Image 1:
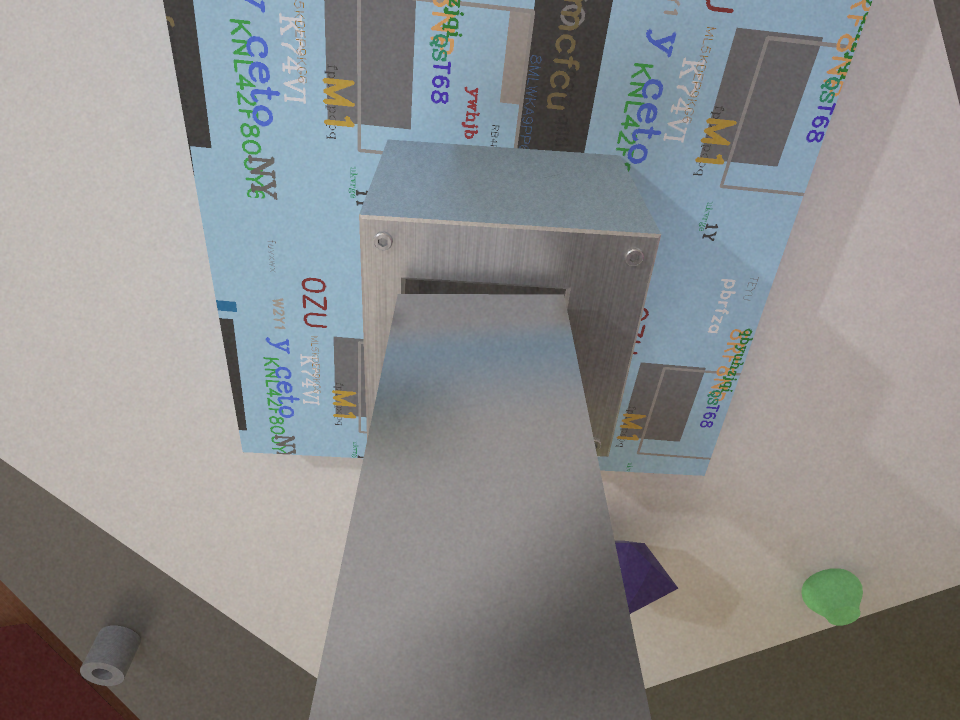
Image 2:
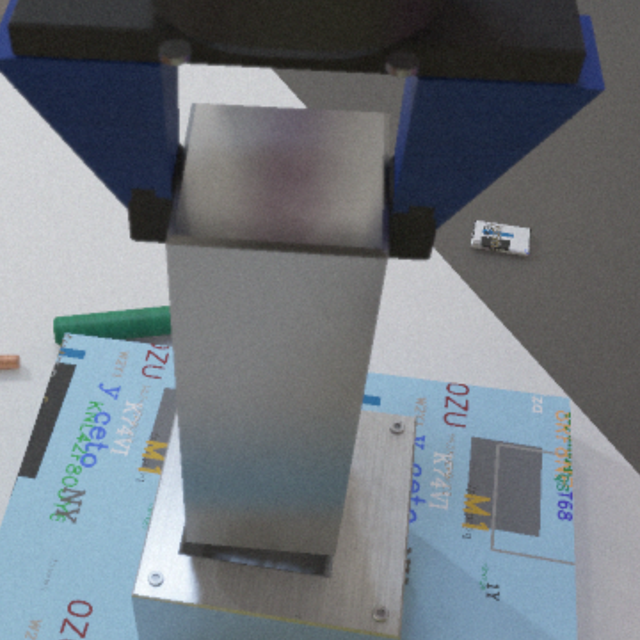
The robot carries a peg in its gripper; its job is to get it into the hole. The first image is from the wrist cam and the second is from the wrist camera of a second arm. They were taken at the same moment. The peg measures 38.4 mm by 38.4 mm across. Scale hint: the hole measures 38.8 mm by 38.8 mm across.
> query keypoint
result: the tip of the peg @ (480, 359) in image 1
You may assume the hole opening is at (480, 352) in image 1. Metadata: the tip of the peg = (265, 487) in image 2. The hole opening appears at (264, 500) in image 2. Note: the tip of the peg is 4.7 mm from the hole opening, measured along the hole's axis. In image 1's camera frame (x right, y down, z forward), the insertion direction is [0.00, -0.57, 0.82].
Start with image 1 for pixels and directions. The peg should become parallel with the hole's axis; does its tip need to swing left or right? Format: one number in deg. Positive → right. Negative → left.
0
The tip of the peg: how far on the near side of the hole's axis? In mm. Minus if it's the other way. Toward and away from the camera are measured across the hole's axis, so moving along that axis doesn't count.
1
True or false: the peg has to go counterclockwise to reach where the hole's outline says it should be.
False.
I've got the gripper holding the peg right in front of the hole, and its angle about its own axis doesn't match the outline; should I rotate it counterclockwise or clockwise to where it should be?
Rotate it 4° clockwise.
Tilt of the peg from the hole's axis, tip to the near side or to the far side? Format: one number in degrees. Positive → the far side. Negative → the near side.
0
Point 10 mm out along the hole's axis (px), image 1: (480, 375)
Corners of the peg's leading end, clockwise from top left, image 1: (403, 296), (557, 296), (548, 415), (412, 415)
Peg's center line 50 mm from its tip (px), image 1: (480, 510)
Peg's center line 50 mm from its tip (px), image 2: (272, 374)
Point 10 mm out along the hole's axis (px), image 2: (265, 481)
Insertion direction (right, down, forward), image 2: [0.03, 0.58, 0.81]
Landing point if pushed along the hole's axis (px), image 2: (265, 496)
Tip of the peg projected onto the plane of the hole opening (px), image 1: (480, 349)
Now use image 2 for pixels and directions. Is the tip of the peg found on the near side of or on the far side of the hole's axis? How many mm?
Far side, 1 mm
